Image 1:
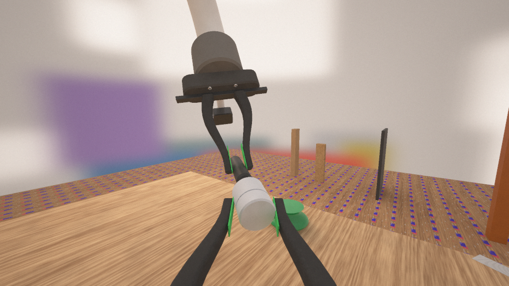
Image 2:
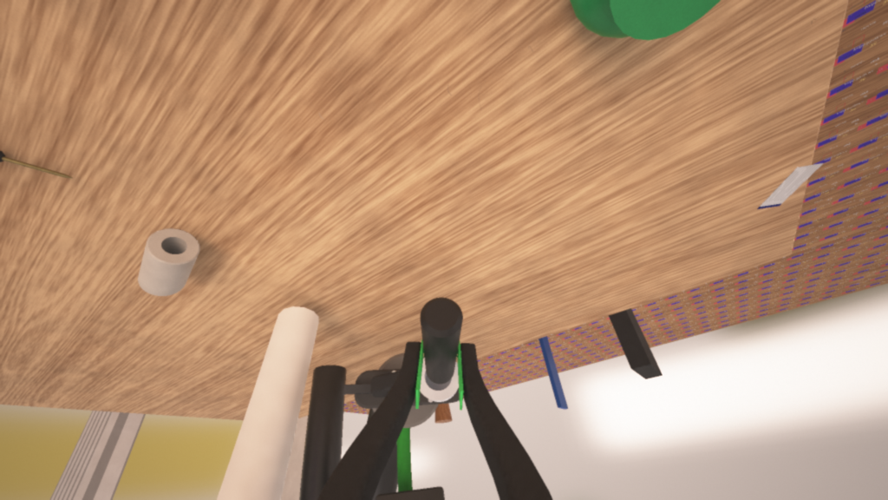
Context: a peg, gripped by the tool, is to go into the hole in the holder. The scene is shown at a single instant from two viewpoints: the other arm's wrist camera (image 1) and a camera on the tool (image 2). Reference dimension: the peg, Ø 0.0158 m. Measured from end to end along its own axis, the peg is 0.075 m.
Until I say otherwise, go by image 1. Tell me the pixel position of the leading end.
(244, 181)

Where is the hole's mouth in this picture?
(247, 191)

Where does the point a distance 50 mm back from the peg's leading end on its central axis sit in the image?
(237, 166)

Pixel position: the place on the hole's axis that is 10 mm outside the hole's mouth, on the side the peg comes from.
(245, 185)

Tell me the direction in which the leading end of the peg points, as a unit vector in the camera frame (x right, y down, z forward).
[0.22, 0.17, -0.96]

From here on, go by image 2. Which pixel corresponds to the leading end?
(440, 369)

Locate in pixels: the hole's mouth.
(438, 375)

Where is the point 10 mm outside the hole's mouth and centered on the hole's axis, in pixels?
(437, 374)

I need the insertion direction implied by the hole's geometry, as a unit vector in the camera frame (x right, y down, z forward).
[0.01, 0.43, 0.90]

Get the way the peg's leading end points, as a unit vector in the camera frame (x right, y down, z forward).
[-0.01, 0.56, 0.83]

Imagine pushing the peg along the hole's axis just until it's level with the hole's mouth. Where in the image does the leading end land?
(440, 373)

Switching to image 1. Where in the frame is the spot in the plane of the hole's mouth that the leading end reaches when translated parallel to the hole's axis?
(249, 192)

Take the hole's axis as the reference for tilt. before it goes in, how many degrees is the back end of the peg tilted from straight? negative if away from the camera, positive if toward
-9°

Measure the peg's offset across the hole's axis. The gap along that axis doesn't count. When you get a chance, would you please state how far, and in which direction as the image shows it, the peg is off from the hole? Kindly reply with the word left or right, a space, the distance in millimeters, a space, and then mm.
right 1.0 mm

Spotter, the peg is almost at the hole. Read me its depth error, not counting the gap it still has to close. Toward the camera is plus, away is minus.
-1.8 mm

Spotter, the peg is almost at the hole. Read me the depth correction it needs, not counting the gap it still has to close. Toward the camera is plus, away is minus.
+1.8 mm
